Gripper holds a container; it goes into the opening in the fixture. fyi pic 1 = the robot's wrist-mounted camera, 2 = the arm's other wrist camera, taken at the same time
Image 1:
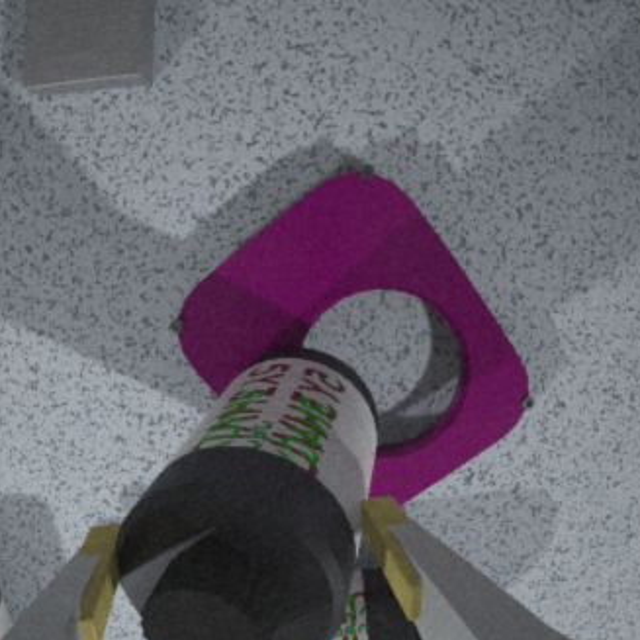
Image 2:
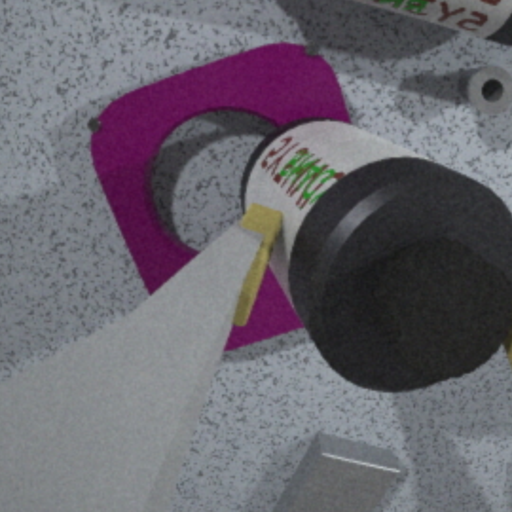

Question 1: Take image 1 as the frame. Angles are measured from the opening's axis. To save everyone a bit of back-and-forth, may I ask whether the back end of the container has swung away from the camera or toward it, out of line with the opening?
Away
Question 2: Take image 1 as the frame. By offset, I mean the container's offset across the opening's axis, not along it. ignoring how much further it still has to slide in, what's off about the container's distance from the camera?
it's too far
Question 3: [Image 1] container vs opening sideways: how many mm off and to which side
27 mm, left
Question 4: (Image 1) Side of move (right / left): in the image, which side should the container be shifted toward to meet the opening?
Right
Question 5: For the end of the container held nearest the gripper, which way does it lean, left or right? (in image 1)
left
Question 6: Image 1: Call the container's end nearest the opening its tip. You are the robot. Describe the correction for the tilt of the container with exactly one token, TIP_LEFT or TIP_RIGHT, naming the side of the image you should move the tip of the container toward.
TIP_LEFT
